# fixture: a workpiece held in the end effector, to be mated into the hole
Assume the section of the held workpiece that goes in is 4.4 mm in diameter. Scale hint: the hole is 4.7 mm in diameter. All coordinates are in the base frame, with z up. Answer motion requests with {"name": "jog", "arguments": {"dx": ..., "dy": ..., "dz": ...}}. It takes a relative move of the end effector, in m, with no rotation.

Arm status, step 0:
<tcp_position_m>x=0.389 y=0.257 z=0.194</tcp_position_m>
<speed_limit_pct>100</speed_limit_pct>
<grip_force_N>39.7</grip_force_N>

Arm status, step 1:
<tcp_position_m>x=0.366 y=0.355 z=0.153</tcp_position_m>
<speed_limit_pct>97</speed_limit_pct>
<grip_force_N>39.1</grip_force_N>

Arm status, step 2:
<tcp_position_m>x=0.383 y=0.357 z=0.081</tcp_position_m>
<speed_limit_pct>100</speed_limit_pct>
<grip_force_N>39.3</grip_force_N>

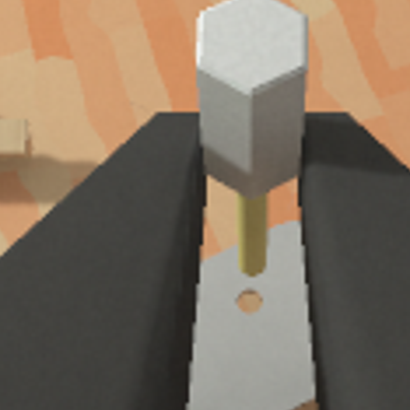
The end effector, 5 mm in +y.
{"name": "jog", "arguments": {"dx": 0.000, "dy": 0.005, "dz": 0.000}}

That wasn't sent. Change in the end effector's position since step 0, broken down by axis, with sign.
x=-0.006 y=0.100 z=-0.113

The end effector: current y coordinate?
0.357 m
